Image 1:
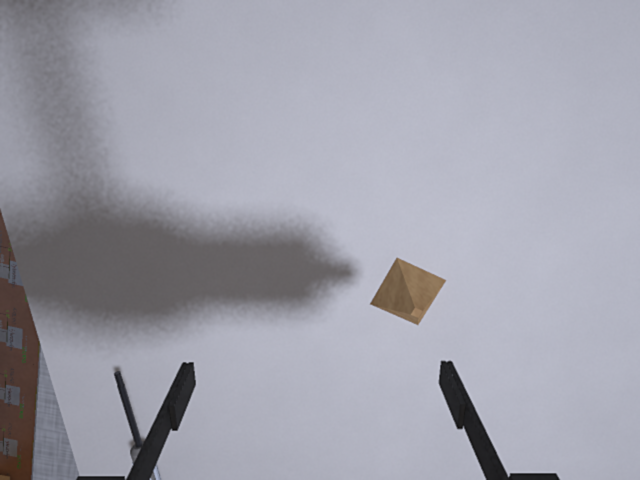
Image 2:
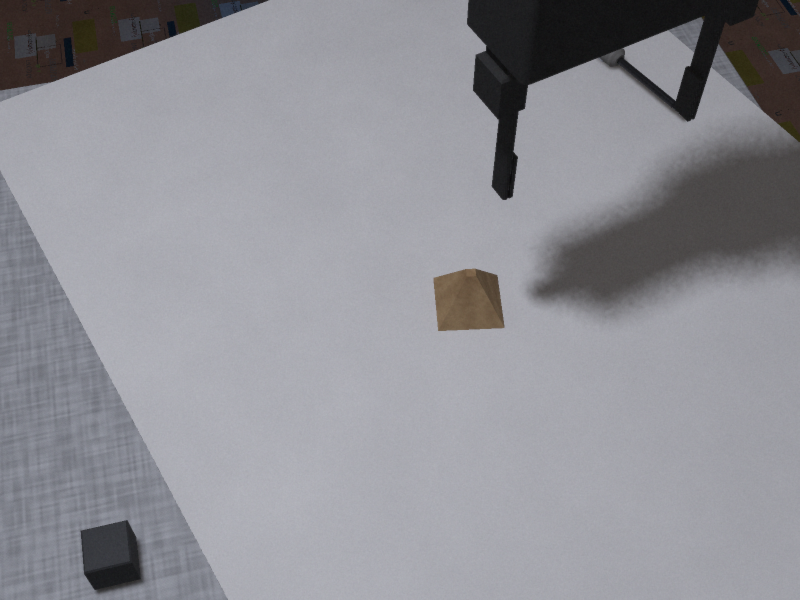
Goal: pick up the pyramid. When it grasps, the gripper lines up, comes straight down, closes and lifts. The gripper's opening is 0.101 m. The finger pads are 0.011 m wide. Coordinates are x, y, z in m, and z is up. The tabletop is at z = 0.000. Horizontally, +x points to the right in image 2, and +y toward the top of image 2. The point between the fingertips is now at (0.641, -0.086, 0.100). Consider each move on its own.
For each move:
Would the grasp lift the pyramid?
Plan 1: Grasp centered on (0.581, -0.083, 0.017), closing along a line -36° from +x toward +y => No.
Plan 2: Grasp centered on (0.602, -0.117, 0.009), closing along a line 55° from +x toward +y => No.
